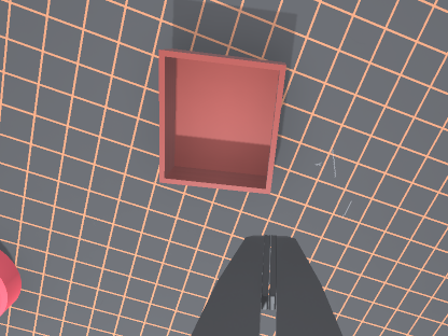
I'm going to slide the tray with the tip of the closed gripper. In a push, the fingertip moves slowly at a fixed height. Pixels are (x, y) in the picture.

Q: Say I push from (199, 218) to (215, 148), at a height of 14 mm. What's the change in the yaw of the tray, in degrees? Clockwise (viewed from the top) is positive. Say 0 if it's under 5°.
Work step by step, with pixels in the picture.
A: In the picture, it goes mostly up.
The center of mass is at (223, 121).
The push's line passes through the center of mass.
Pushing up, through the center of mass, slides it with almost no turn.
Answer: 0
